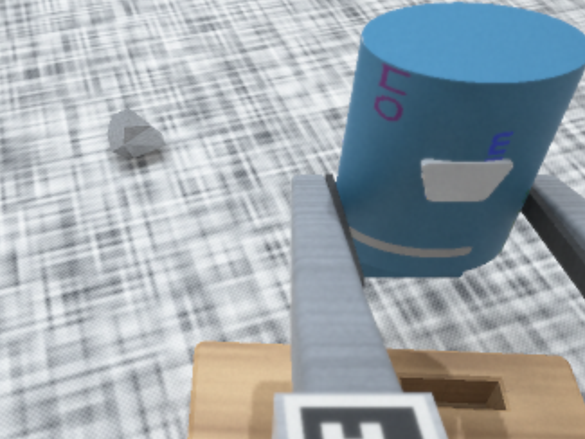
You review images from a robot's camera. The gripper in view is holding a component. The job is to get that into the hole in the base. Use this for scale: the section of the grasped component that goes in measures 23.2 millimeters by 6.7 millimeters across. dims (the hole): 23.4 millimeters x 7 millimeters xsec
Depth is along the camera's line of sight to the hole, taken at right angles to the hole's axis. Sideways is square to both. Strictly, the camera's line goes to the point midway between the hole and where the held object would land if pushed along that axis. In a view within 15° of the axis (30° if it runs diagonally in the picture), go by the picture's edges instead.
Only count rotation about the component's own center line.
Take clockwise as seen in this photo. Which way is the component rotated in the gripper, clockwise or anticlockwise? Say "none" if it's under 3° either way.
none
